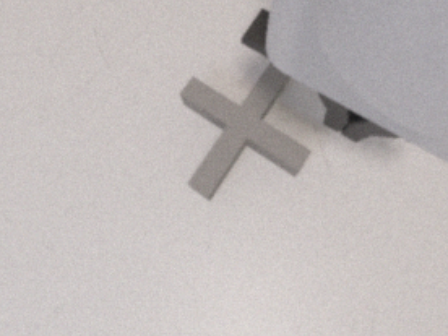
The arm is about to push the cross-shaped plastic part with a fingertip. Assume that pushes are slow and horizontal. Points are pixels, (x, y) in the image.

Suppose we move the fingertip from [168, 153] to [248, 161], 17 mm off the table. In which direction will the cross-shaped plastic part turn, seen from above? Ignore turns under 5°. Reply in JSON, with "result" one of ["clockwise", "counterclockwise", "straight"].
{"result": "counterclockwise"}
